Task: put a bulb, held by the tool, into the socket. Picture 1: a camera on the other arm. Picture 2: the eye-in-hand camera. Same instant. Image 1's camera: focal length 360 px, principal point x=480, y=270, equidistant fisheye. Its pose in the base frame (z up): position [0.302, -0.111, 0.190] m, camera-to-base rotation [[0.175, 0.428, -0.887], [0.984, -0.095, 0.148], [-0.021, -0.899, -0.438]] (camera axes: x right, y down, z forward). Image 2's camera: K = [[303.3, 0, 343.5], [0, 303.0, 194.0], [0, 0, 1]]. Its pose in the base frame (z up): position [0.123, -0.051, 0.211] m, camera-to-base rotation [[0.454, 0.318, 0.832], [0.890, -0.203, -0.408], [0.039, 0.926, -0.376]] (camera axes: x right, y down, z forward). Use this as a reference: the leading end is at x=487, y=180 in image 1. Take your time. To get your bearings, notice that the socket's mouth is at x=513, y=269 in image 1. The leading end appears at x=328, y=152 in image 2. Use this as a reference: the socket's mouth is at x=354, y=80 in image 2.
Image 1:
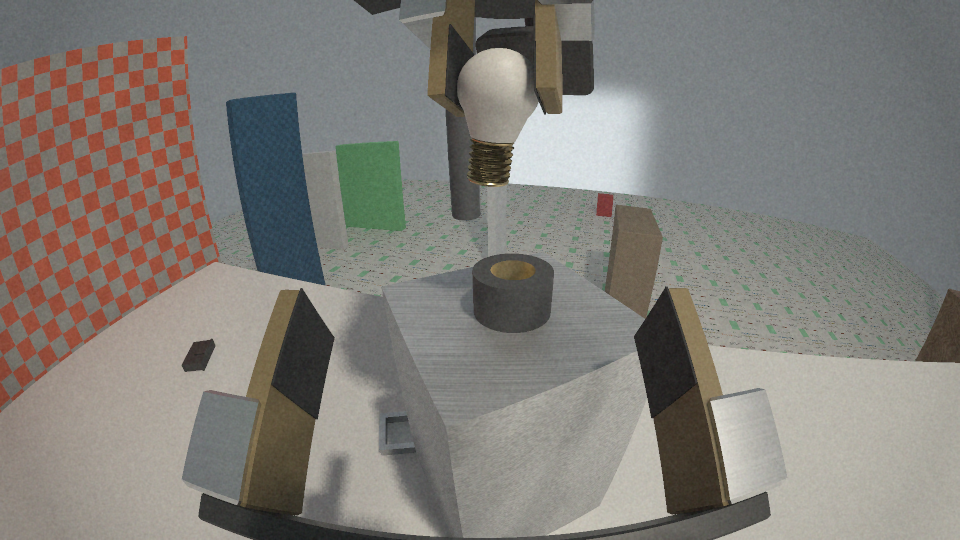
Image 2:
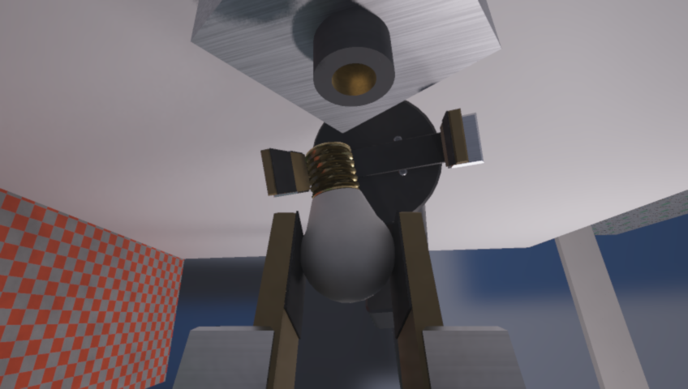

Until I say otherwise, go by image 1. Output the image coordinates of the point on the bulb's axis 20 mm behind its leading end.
x=495, y=119
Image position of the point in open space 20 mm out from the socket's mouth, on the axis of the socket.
x=514, y=212
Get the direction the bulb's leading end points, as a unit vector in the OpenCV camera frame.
[-0.10, 0.84, 0.53]
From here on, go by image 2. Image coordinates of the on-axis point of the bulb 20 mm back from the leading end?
x=340, y=218
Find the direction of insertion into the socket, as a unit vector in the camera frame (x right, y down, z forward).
[-0.04, -0.93, 0.38]
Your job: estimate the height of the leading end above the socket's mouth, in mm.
29.2
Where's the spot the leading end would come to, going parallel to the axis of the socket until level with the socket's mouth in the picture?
x=326, y=75
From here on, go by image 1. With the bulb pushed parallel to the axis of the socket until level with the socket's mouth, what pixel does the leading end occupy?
x=489, y=263
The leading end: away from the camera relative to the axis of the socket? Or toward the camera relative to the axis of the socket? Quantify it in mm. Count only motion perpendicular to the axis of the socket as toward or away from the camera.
5.0 mm away
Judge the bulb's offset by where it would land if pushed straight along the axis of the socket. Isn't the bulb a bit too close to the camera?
No
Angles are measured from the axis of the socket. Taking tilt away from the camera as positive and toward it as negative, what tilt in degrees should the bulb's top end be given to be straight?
+6°
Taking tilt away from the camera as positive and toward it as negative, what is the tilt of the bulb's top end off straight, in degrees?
-6°
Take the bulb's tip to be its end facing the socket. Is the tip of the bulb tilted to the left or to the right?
The tip is tilted to the left.
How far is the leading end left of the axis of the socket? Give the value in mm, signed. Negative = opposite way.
8.3
